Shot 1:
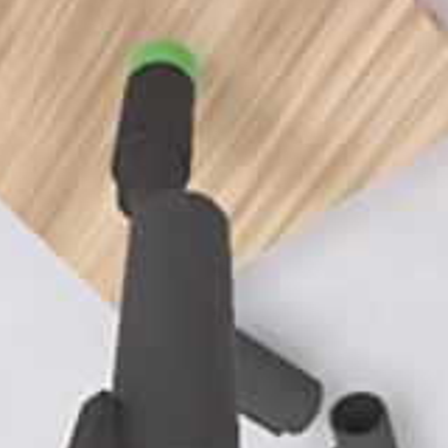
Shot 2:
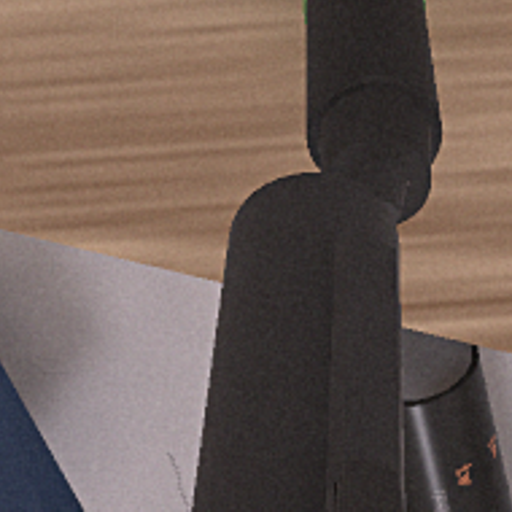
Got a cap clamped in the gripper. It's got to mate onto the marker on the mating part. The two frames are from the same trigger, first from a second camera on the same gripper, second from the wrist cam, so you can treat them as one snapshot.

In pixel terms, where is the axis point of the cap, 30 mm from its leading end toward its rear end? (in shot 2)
(302, 442)
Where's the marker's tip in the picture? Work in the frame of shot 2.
(380, 216)
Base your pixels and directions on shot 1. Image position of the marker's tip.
(144, 219)
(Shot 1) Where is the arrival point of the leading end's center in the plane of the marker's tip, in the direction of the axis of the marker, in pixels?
(181, 200)
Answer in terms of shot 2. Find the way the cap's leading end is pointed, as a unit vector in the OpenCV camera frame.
[0.01, -0.39, 0.92]
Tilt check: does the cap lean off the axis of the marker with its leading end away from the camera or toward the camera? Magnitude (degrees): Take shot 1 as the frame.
Away, 2°
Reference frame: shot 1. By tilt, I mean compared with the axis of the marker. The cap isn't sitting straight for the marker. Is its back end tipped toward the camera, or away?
Toward
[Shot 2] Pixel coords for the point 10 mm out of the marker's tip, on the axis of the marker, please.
(385, 271)
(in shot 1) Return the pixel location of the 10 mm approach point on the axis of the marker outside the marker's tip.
(140, 253)
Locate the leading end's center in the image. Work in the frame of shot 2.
(314, 243)
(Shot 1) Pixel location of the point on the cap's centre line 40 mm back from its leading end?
(174, 399)
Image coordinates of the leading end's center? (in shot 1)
(179, 232)
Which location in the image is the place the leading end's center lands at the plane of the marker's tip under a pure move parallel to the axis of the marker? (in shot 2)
(313, 192)
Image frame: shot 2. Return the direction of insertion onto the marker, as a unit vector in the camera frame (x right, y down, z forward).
[-0.03, -0.39, 0.92]
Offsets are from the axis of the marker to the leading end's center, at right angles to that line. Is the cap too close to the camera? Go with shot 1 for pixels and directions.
Yes.
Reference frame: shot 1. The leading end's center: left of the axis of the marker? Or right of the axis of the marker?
Right
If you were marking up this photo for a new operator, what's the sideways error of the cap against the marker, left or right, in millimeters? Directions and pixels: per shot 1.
Right, 6.5 mm
